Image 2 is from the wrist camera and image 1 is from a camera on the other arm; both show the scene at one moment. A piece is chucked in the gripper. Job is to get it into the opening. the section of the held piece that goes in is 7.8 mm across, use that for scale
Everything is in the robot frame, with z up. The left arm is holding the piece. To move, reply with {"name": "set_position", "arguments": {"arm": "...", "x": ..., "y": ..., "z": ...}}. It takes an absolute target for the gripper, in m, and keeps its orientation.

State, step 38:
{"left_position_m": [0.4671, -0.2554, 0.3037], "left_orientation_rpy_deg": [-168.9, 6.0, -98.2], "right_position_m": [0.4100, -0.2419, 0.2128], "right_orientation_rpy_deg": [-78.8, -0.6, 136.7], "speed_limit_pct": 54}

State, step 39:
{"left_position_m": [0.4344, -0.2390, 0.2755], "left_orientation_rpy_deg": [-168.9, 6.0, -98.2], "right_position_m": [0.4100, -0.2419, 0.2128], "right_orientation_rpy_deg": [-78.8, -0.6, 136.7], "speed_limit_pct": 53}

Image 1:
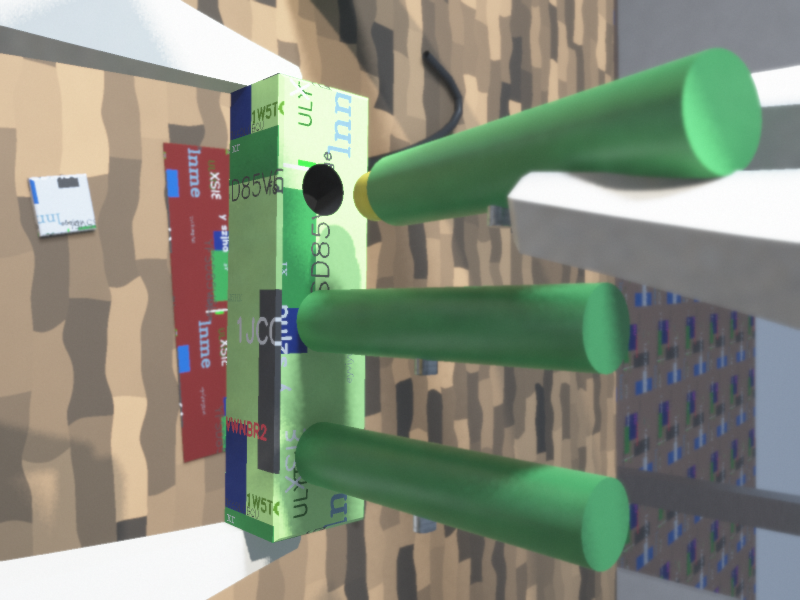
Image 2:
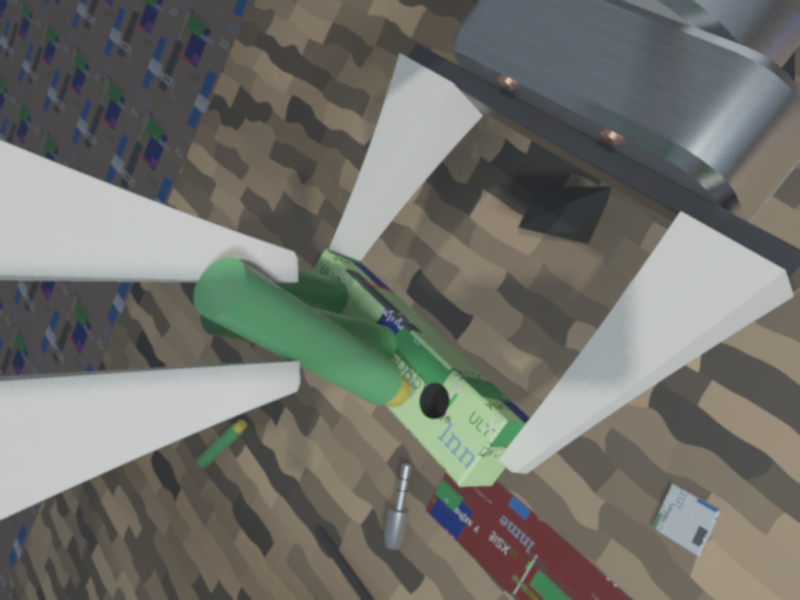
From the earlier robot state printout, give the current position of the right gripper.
[0.4100, -0.2419, 0.2128]
